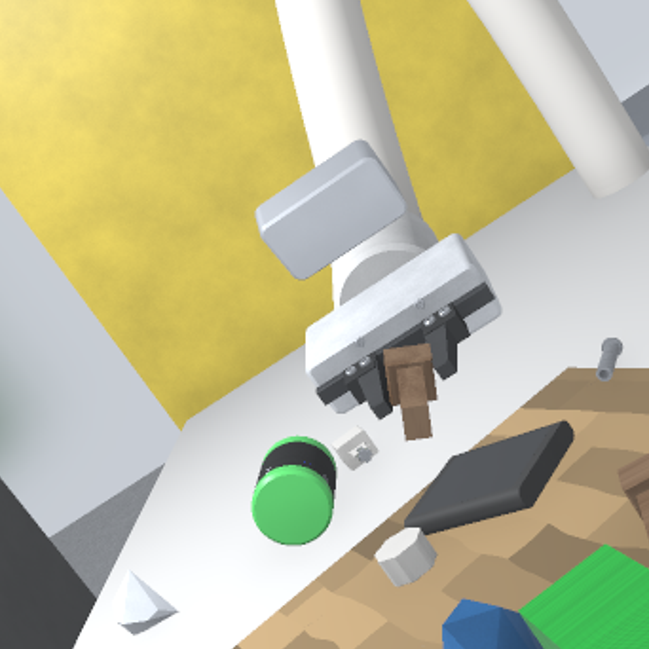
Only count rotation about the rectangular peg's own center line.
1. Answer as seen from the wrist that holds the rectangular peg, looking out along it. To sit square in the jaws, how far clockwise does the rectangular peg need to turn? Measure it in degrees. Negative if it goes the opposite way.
+25
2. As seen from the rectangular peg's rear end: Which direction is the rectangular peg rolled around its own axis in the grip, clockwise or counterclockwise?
Counterclockwise
